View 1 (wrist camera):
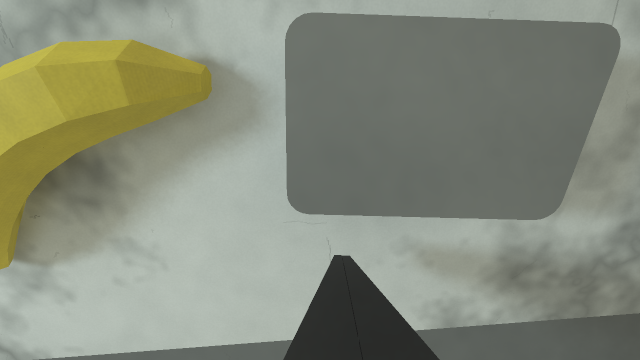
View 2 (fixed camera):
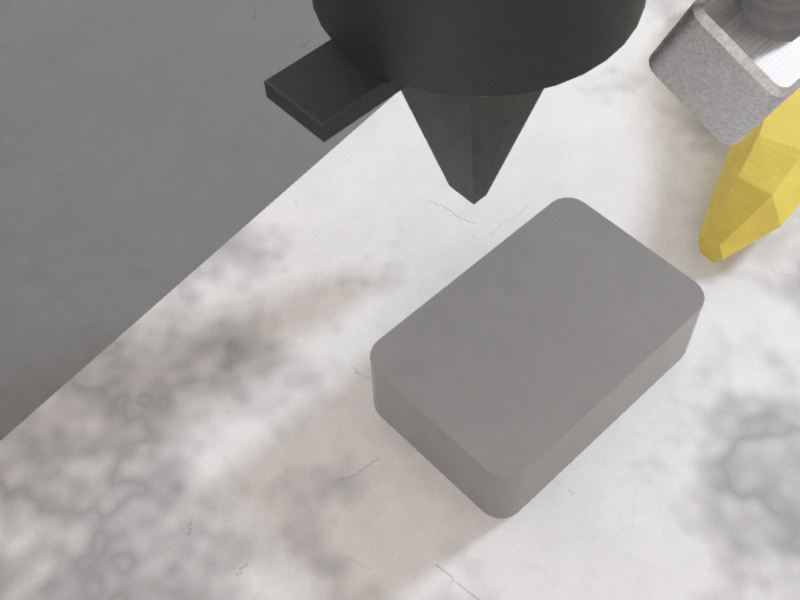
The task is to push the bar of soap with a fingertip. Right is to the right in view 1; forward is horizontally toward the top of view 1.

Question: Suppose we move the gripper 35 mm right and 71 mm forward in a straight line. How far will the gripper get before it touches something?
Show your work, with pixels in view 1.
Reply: Path of the gripper's tip: [340, 265] to [472, 54]
Height above the table: 20 mm to 20 mm
After 19 mm, a finger hits the bar of soap at [358, 215].
Answer: About 19 mm
